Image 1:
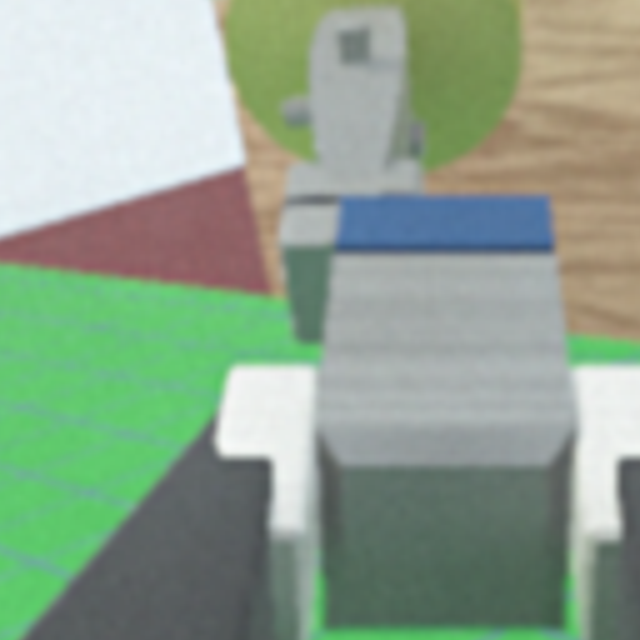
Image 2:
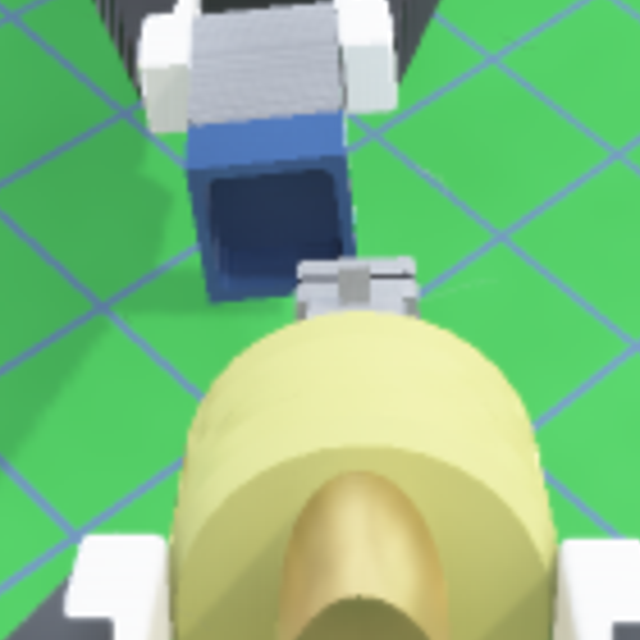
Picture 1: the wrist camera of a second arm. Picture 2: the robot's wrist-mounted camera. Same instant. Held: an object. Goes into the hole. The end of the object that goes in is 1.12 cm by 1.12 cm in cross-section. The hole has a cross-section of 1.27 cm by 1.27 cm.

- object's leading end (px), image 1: [353, 294]
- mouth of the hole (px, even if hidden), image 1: [444, 287]
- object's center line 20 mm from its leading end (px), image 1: [366, 145]
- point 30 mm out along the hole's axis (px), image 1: [444, 128]
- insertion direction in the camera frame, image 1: [0.00, 0.54, -0.84]
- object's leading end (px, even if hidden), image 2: [358, 311]
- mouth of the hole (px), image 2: [275, 231]
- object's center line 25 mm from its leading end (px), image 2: [360, 430]
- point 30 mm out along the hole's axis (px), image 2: [279, 426]
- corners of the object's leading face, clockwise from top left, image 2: [299, 261], [412, 257], [414, 360], [306, 364]
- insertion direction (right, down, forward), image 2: [-0.05, -0.71, 0.71]
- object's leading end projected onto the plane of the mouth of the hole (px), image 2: [354, 265]
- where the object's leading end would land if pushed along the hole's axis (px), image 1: [349, 342]
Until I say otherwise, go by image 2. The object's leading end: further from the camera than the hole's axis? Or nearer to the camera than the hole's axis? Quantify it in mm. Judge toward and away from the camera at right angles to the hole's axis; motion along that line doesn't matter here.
4.4 mm further
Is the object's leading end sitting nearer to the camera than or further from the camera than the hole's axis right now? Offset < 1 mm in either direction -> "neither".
further
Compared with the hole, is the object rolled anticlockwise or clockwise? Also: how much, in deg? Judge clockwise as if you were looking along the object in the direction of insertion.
3° clockwise
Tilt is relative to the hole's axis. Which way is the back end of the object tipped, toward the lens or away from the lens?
Toward the lens
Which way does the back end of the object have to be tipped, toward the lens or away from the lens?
Away from the lens
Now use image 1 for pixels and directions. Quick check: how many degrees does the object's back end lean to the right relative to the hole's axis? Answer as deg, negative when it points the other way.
0
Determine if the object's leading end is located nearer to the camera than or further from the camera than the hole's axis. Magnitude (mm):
5.2 mm further
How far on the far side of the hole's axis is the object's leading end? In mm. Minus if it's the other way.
5.2
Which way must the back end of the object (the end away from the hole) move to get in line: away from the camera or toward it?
Away from the camera
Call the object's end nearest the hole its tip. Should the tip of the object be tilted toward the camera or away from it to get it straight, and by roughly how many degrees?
Toward the camera, 13°
